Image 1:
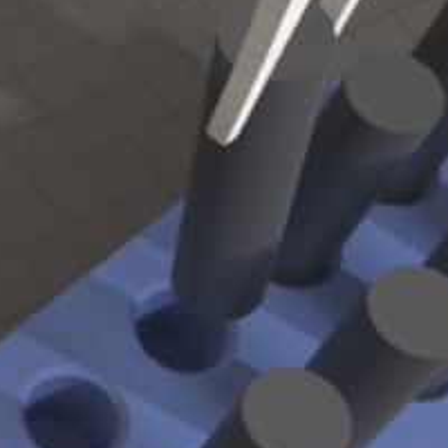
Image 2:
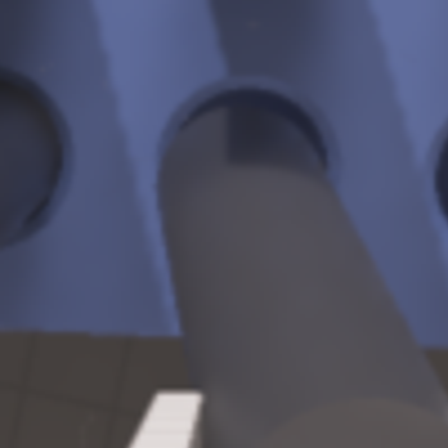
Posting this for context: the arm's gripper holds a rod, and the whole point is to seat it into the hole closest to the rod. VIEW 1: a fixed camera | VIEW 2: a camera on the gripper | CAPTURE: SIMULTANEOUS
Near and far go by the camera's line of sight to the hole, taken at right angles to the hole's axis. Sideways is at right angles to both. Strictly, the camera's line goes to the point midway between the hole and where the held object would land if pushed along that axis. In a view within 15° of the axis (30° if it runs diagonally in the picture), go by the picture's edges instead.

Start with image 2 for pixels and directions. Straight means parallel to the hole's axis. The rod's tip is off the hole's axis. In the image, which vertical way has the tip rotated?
Up

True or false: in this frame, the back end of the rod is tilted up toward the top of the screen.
False

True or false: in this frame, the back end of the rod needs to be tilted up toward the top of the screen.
True

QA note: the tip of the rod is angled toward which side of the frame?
Left

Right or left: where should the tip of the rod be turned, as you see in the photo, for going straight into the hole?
right

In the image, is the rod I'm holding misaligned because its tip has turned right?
No
